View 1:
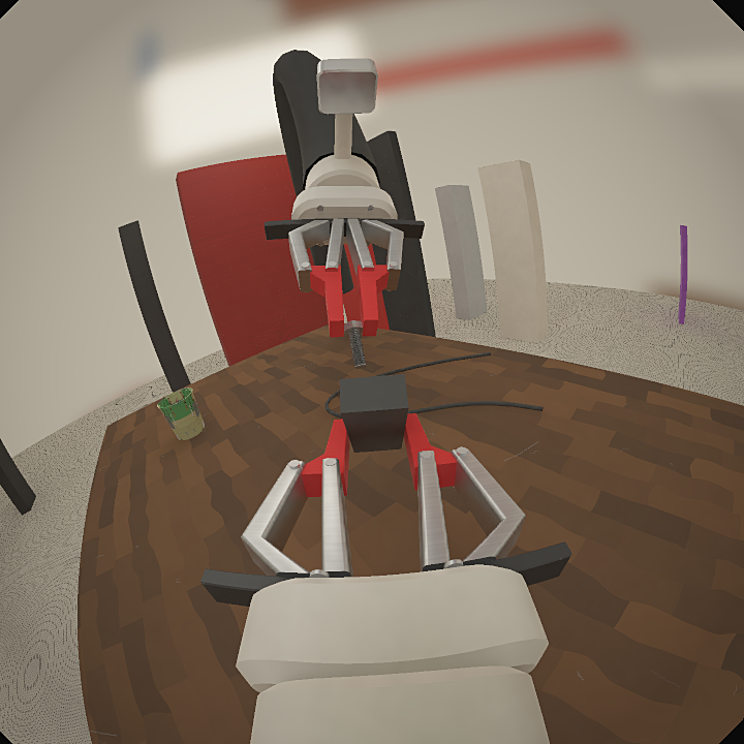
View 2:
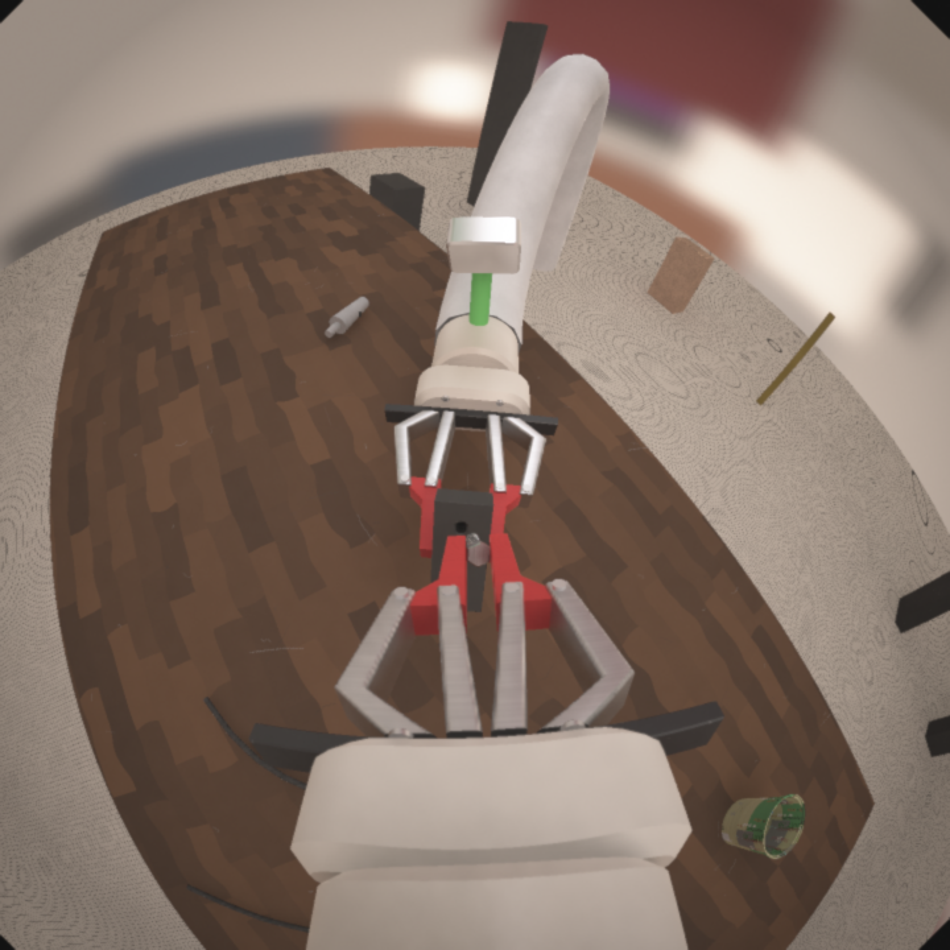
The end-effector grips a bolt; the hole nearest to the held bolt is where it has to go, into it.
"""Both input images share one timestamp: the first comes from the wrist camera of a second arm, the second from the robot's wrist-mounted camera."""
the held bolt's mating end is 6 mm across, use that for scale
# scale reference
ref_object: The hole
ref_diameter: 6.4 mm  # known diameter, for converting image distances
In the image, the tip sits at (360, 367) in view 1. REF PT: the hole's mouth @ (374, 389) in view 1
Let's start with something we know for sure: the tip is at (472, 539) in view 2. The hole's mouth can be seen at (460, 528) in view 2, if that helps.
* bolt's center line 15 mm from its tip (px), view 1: (355, 339)
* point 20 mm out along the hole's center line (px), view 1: (371, 353)
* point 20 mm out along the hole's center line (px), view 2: (459, 548)
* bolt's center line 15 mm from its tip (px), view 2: (476, 549)
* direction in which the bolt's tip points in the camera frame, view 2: [-0.10, -0.13, 0.99]
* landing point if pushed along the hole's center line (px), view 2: (472, 527)
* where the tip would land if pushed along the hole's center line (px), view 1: (362, 389)
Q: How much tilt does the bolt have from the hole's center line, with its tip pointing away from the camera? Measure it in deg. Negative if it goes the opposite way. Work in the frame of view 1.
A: 12.6
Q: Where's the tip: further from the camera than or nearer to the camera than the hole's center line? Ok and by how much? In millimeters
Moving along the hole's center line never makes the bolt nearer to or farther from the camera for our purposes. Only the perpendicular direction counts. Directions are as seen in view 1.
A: nearer, 1.0 mm
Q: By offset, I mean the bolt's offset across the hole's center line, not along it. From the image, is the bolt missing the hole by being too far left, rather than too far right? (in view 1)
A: Yes
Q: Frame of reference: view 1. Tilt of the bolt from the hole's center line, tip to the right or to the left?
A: right
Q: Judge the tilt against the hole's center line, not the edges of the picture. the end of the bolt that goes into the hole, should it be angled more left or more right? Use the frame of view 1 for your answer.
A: left
